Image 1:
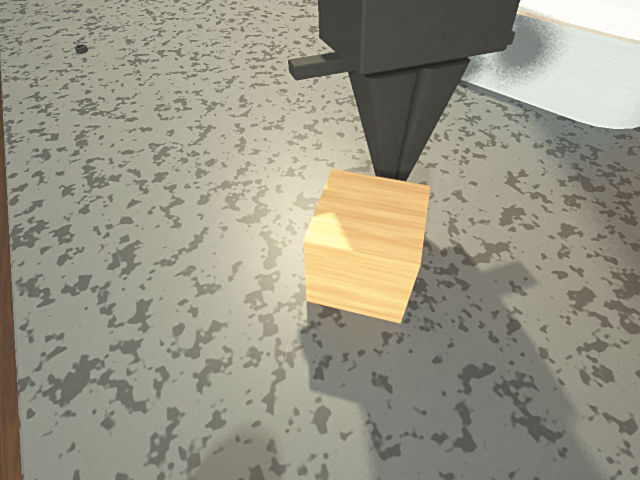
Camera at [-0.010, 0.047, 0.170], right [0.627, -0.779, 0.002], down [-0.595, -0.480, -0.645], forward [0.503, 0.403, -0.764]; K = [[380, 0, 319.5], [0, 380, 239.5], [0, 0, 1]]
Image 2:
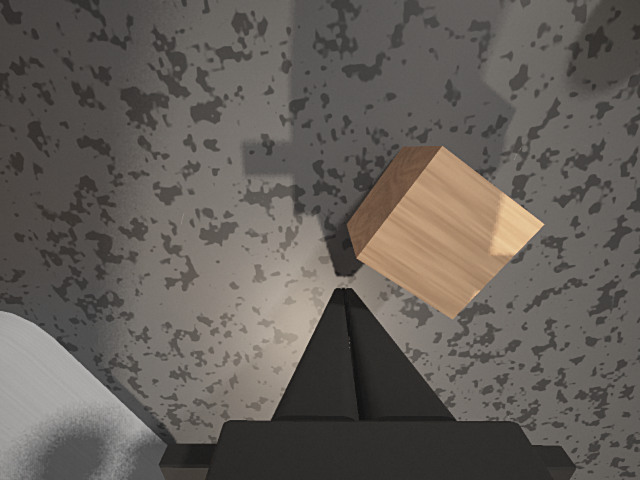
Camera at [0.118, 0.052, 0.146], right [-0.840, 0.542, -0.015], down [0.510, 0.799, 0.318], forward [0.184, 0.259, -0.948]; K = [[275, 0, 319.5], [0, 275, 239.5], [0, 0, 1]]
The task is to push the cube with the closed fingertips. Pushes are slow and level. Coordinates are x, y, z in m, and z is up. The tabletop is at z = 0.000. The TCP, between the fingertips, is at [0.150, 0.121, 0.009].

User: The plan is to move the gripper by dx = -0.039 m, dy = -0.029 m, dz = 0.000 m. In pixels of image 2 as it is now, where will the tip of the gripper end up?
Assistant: [378, 211]

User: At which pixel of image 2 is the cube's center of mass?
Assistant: [425, 224]

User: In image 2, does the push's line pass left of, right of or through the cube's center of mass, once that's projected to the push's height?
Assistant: Left of it

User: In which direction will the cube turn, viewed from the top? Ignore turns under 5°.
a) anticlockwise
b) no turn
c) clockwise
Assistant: c

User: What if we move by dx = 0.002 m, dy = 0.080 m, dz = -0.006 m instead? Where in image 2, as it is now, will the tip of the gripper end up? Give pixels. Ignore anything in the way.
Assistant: [403, 380]
